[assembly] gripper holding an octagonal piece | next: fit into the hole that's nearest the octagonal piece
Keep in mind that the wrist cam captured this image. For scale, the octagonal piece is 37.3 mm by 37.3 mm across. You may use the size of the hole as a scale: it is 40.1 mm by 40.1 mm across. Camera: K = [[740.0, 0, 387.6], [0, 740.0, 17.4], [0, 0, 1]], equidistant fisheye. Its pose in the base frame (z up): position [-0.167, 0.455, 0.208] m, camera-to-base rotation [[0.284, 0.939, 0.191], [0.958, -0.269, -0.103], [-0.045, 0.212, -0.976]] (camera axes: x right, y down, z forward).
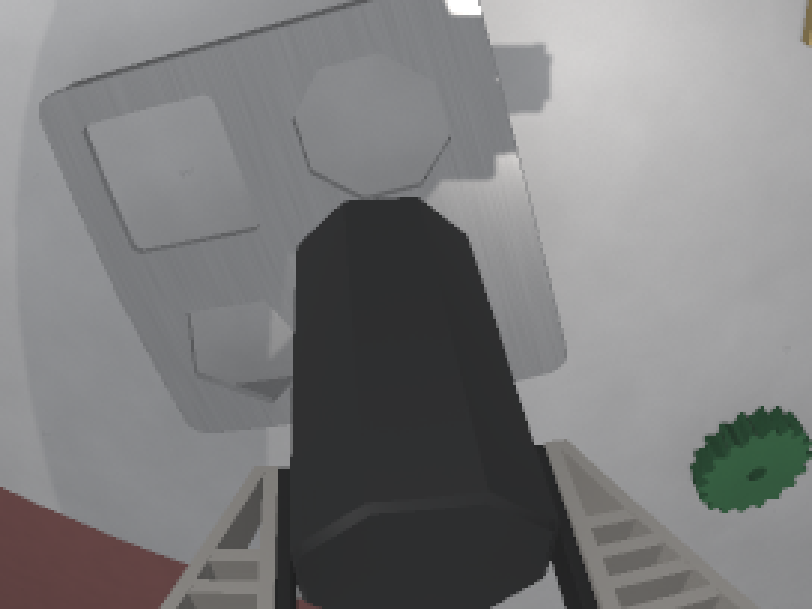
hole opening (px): (371, 129)
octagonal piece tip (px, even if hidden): (382, 266)
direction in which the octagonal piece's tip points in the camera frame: [-0.08, -0.29, 0.95]
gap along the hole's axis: 43.3 mm
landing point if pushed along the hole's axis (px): (390, 185)
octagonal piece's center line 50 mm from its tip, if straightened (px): (367, 418)
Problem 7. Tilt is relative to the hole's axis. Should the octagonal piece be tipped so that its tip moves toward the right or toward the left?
Its tip should move toward the right.
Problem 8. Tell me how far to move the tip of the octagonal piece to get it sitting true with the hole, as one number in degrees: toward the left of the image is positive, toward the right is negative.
-8°
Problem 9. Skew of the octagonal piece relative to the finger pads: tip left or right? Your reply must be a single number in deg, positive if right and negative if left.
0
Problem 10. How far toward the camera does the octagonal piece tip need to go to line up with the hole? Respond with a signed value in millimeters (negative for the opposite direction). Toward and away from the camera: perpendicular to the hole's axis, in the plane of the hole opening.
15.6
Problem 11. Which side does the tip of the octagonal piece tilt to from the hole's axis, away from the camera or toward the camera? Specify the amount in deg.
toward, 4°
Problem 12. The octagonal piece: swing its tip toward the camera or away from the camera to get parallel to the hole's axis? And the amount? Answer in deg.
away, 4°
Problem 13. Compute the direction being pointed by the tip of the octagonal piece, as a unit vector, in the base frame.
[-0.12, -0.10, -0.99]
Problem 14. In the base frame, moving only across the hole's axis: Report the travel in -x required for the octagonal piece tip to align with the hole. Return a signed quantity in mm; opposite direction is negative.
17.3
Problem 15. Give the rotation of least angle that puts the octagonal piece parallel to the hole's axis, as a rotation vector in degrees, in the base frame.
[6, -7, 0]
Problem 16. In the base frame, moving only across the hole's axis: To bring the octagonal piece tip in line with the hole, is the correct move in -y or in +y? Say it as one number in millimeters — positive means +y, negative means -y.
-0.5
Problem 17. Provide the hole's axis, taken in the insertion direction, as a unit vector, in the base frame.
[0.00, 0.00, -1.00]
